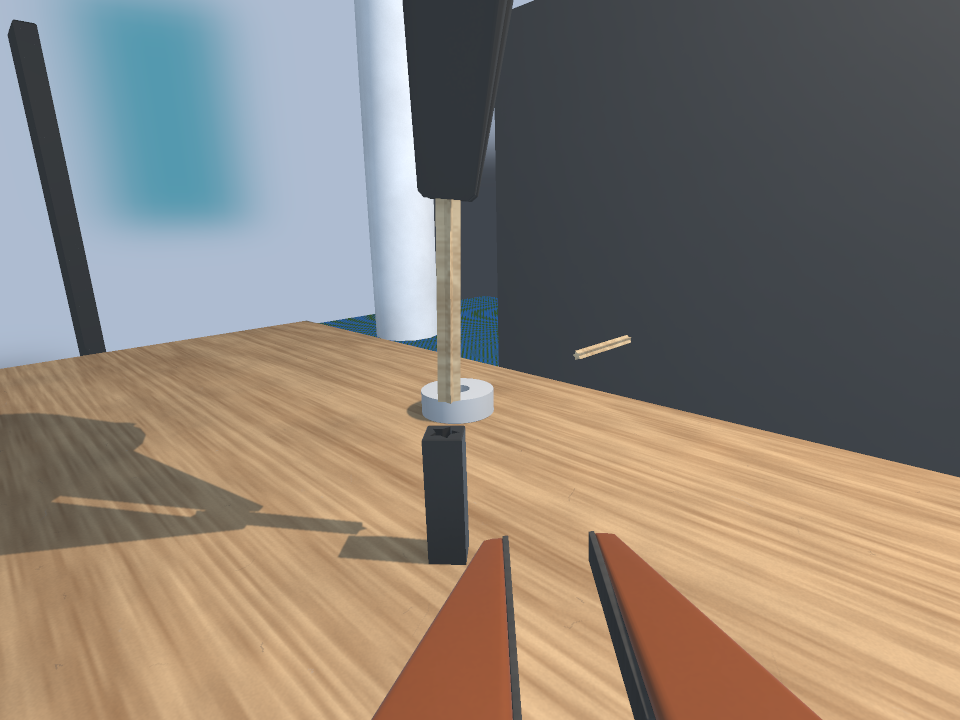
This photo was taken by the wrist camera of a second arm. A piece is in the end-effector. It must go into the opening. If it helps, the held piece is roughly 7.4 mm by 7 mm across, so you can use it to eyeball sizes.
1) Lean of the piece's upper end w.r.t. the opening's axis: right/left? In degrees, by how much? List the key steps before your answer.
Bottom at x=448, y=400
50 mm back along its center line: x=447, y=242
If it were straight, that would be at x=441, y=242
The difference has a component of 5.6 px right
At about 3.33 px/mm, that's 5.6 / 3.33 = 1.7 mm
Its upper end leans asin(1.7 / 50) = 2° that way, so its bottom points left
So: 2° right
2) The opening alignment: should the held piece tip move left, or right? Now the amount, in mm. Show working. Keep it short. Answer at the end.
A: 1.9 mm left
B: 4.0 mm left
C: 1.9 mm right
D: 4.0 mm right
Bottom at x=448, y=400, opening at x=443, y=432
Gap along the axis ≈ 7.3 mm
Pushed straight in, it lands at x=449, y=421
Its miss has a component of 5.9 px right
Scale that way ≈ 3.13 px/mm
Offset = 5.9 / 3.13 = 1.9 mm
So: A
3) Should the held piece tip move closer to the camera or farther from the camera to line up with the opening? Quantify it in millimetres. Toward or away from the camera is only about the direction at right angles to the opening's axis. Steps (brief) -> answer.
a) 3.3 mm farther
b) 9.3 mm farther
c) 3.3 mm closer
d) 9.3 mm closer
Bottom at x=448, y=400, opening at x=443, y=432
Gap along the axis ≈ 7.3 mm
Pushed straight in, it lands at x=449, y=421
Its miss has a component of 10.9 px farther from the camera
Scale that way ≈ 1.17 px/mm
Offset = 10.9 / 1.17 = 9.3 mm
So: d
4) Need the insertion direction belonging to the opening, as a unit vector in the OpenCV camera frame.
[0.02, 0.97, 0.26]
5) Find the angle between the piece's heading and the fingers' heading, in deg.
4
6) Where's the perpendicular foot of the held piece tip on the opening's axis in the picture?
x=442, y=410
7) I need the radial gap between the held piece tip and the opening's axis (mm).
9.5
